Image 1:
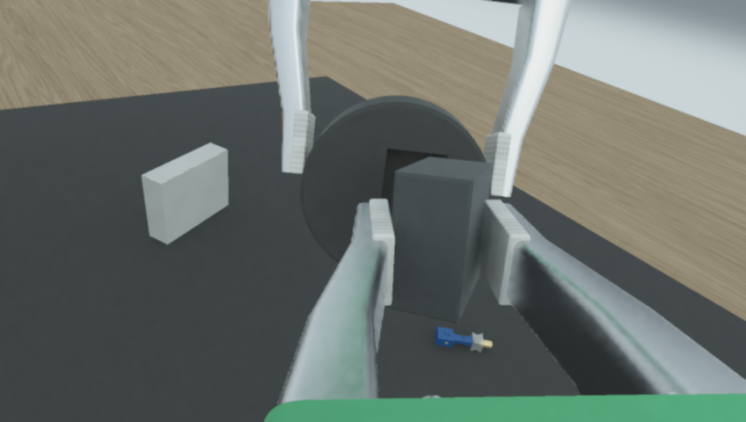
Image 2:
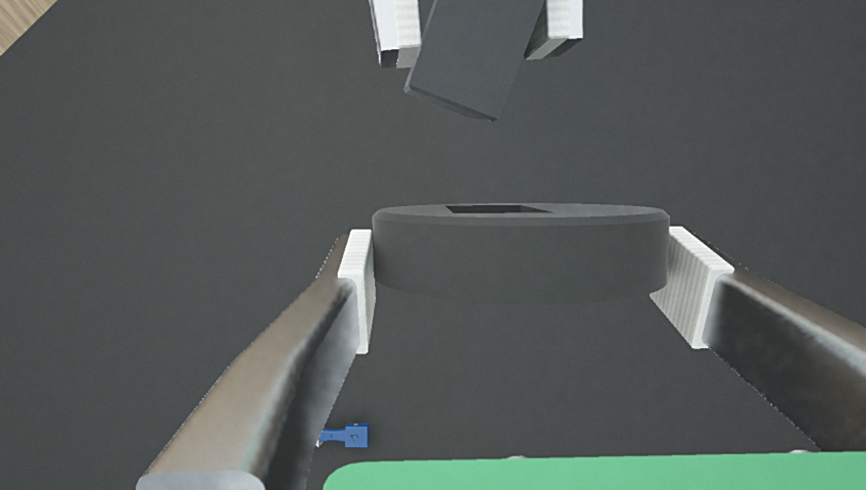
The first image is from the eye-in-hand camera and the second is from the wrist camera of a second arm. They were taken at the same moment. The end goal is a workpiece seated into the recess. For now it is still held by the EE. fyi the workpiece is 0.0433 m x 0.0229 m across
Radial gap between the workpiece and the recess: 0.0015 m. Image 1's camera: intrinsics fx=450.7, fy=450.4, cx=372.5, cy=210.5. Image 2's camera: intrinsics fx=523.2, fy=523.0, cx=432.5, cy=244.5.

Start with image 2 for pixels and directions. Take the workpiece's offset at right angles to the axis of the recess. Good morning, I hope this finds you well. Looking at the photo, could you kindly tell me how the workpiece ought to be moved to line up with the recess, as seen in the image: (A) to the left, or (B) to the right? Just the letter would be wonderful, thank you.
B
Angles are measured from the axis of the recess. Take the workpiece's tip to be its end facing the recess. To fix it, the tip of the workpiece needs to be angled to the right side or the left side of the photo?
It needs to be angled to the right side.
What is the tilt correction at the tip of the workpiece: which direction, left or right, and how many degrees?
Right, 21°
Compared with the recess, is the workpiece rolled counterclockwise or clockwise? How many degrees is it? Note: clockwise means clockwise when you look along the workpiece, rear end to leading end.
5° counterclockwise
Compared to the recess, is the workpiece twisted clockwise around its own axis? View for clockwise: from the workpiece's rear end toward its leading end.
no
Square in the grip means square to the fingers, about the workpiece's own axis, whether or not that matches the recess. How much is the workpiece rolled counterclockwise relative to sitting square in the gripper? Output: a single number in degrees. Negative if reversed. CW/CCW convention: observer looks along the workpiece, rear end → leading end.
-2
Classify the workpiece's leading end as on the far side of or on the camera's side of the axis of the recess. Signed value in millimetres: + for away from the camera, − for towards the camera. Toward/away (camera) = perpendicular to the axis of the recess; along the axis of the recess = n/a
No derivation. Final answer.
-9
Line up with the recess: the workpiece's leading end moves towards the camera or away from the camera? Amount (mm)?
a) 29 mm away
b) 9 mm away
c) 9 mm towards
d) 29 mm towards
b
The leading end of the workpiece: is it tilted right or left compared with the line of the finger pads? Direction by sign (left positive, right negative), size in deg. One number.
24
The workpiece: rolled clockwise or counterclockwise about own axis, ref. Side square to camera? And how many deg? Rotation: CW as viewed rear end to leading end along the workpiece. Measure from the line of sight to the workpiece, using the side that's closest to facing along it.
5° counterclockwise
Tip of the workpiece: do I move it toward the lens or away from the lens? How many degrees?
Toward the lens, 5°
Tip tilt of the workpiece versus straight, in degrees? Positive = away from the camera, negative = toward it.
+5°
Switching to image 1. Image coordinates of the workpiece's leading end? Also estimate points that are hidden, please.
(454, 217)
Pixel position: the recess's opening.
(410, 202)
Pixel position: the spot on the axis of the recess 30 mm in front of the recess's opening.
(413, 232)
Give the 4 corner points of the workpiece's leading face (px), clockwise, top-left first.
(432, 159), (490, 165), (477, 274), (423, 264)
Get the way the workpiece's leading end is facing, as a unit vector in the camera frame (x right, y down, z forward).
[0.37, -0.21, 0.90]
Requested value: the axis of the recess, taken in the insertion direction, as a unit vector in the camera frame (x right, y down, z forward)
[0.04, -0.39, 0.92]
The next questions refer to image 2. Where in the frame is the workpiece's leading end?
(443, 105)
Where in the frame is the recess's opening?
(491, 208)
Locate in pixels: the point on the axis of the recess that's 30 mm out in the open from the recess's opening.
(492, 105)
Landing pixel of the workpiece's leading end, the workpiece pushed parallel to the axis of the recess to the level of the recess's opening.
(444, 210)
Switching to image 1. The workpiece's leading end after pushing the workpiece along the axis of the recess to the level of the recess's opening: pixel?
(446, 190)
